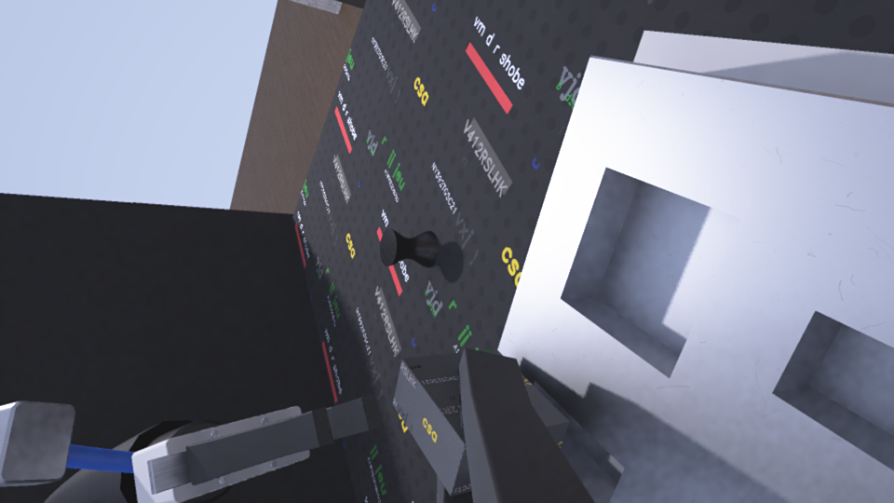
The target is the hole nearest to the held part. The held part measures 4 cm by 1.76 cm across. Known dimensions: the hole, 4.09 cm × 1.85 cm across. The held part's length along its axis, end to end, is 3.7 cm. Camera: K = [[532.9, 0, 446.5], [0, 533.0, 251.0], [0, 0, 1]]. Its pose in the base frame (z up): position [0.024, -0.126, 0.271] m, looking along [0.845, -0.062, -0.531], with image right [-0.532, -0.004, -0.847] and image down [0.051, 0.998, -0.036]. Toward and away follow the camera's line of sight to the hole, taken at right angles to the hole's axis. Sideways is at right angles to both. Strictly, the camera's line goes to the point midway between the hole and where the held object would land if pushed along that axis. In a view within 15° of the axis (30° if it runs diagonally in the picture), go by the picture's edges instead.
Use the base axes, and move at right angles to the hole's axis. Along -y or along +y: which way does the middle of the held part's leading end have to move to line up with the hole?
+y

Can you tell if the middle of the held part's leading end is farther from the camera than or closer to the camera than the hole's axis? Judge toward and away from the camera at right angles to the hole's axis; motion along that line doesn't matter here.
farther

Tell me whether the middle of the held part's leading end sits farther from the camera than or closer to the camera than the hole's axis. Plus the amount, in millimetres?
10.4 mm farther

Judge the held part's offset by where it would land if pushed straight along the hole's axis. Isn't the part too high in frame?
Yes

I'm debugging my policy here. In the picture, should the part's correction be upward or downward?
Downward

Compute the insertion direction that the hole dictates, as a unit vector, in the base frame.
[0.00, 0.00, -1.00]

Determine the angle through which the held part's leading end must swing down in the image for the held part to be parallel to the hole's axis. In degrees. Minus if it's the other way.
1

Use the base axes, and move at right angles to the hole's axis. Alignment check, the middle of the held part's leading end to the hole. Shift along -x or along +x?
-x

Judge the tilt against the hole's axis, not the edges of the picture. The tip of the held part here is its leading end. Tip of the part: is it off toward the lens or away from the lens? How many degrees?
Toward the lens, 2°

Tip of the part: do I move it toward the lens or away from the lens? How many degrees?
Away from the lens, 2°

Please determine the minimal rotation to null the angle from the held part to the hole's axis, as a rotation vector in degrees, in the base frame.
[2, -1, 0]

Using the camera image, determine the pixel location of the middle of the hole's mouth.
(565, 444)

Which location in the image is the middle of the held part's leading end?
(522, 403)

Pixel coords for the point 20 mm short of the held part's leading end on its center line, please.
(472, 413)

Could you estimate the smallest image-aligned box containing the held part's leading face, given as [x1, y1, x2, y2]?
[484, 348, 570, 468]

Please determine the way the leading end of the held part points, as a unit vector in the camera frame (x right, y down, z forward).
[0.86, 0.00, 0.52]

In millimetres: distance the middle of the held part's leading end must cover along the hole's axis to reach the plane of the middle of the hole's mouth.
5.0 mm

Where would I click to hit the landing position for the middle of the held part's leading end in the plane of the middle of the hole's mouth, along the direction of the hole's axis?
(534, 402)

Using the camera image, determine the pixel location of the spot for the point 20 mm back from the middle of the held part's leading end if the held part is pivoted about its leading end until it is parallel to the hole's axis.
(472, 411)
